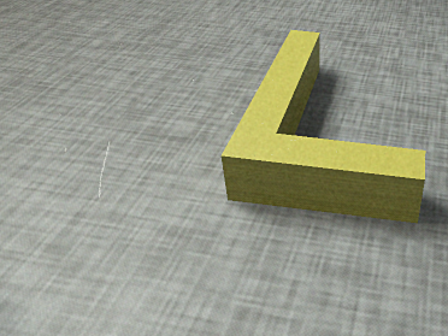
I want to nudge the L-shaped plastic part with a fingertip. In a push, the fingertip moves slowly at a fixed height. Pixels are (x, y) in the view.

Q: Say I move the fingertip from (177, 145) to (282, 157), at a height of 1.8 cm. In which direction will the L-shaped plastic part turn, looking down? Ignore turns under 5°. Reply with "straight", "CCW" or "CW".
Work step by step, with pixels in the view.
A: In the view, it goes mostly right.
The center of mass is at (301, 126). Projected to the push's height, it's at (301, 118).
The push's line passes below the center of mass.
Pushing right, below the center of mass, turns it counterclockwise.
Answer: CCW
